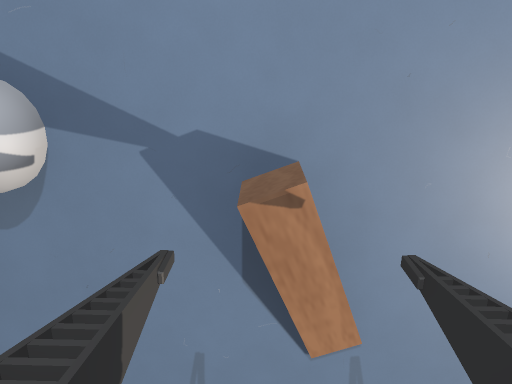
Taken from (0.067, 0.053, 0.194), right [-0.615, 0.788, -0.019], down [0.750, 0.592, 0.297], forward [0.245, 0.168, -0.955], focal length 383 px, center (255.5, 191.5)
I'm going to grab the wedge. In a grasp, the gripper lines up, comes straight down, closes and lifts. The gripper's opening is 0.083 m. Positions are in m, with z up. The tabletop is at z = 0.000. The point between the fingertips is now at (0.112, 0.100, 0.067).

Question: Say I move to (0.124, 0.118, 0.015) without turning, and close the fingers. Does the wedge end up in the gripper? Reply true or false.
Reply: true

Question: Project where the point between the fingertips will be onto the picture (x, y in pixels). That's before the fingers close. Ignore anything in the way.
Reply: (294, 247)

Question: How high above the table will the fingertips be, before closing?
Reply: 0.015 m
